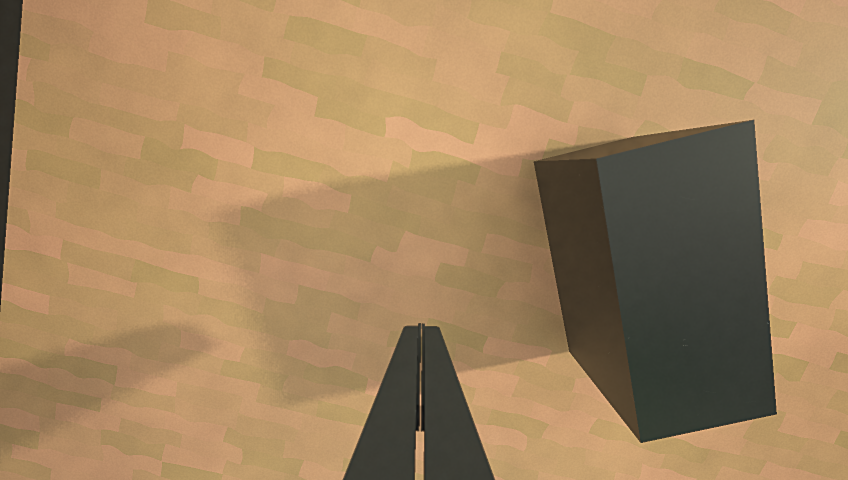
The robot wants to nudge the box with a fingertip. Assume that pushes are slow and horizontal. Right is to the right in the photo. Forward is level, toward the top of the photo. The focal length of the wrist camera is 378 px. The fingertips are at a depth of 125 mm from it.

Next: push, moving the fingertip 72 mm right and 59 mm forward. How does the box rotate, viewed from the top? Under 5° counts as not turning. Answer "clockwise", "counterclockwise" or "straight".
clockwise

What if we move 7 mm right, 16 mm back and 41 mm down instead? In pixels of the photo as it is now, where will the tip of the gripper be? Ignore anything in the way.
(437, 329)

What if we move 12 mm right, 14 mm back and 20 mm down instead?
(453, 348)
